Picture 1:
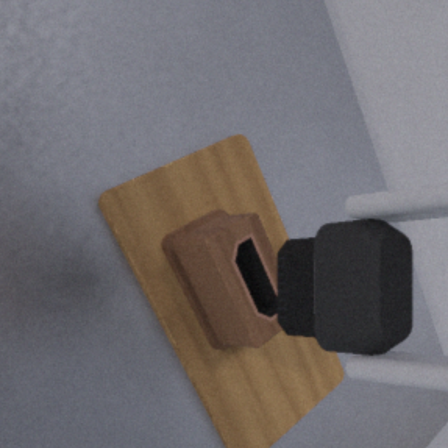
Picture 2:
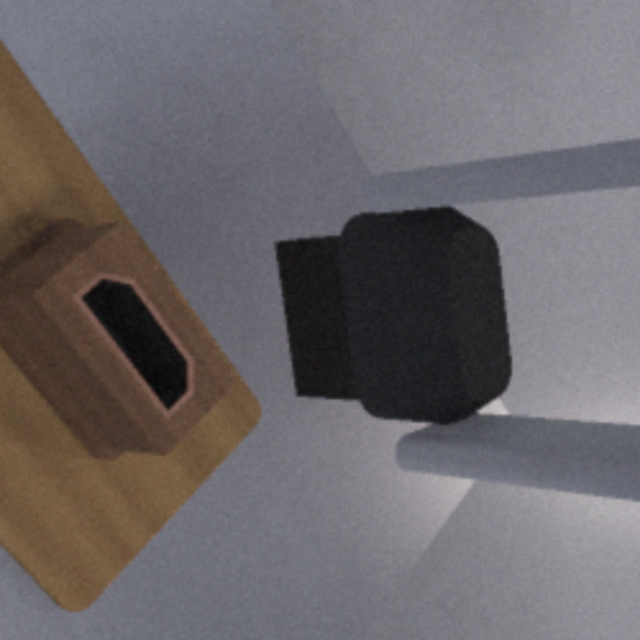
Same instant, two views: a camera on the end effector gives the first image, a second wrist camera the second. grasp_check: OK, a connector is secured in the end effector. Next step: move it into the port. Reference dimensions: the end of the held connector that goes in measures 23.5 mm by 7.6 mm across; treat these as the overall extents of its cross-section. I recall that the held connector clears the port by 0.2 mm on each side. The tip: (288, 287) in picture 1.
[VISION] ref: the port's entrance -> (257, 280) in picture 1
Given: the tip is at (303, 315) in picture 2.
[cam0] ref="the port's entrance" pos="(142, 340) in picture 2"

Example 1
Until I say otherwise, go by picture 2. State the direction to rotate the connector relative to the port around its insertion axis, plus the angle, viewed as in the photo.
counterclockwise, 29°

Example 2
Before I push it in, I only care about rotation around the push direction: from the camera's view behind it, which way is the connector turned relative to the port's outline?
Clockwise

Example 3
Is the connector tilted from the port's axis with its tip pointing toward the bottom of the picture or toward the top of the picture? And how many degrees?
Up, 1°

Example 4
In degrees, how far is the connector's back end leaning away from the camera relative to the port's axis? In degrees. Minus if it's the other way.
1

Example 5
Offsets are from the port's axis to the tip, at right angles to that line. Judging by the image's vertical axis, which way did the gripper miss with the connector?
Up

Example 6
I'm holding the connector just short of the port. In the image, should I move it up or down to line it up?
down

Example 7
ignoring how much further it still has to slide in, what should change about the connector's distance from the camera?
make it closer

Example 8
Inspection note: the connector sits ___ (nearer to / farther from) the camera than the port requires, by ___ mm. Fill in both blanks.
Farther from, 10.9 mm
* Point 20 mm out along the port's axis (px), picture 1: (302, 281)
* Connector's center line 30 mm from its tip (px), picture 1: (376, 287)
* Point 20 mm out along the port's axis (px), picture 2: (212, 339)
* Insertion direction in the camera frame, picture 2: [-0.74, 0.03, 0.68]
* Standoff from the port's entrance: 28.2 mm
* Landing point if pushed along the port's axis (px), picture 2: (200, 319)
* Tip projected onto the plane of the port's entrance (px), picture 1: (223, 285)

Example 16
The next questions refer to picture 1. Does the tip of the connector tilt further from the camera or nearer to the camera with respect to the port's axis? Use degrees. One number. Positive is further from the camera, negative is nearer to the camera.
1

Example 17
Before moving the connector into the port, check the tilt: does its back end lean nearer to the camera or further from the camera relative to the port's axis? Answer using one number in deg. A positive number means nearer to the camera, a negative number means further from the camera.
1
